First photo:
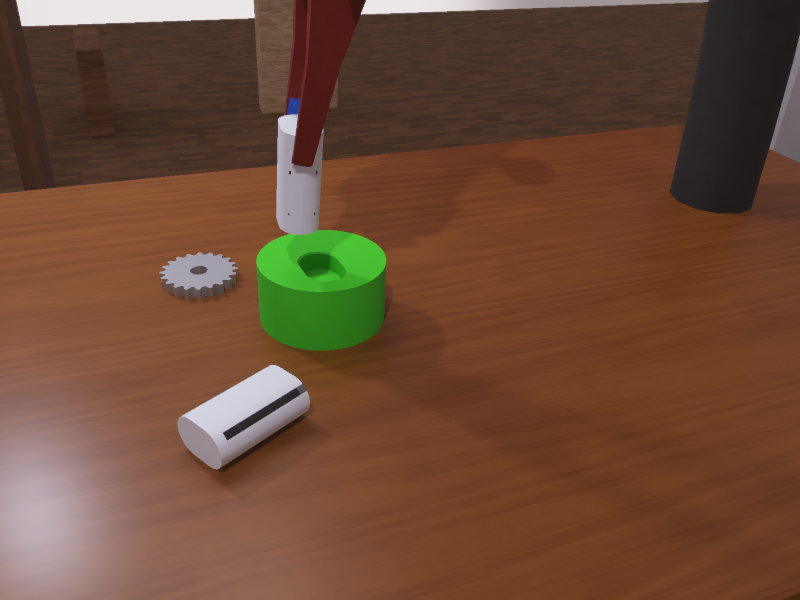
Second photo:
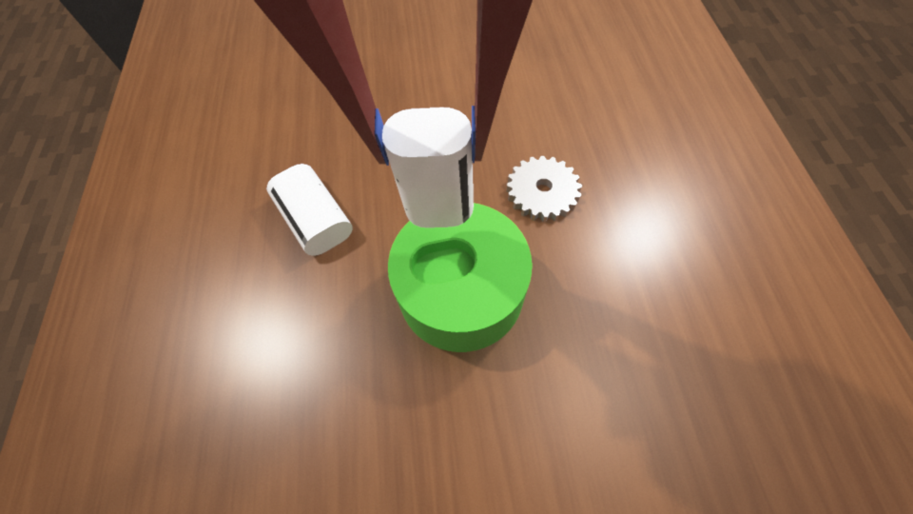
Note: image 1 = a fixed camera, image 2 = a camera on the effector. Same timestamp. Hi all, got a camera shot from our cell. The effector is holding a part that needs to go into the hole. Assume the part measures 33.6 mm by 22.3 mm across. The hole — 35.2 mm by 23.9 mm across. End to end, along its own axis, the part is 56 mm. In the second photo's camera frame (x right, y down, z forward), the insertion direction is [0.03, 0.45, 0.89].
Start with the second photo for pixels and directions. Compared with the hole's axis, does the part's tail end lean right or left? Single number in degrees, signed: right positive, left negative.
-1
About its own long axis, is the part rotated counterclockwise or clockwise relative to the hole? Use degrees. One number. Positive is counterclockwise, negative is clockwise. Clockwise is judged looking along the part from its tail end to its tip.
-11
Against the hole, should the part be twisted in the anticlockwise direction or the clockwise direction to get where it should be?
anticlockwise
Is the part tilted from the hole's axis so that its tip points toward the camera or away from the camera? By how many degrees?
away, 3 deg
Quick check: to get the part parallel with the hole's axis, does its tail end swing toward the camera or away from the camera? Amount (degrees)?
away, 3 deg
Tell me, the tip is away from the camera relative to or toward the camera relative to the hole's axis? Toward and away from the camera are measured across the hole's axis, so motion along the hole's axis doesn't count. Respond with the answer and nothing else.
away
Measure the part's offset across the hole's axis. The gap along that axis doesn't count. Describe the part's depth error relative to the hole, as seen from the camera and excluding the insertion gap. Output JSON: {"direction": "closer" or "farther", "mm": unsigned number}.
{"direction": "farther", "mm": 14.0}
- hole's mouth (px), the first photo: (322, 265)
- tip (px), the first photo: (297, 221)
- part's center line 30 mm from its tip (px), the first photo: (299, 171)
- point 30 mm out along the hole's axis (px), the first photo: (321, 220)
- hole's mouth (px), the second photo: (443, 260)
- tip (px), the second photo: (439, 207)
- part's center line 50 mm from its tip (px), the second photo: (428, 142)
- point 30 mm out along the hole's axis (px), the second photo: (439, 232)
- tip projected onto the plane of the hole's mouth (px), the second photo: (442, 237)
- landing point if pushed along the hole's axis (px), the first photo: (298, 268)
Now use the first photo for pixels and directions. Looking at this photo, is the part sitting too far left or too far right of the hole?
It's sitting too far left.
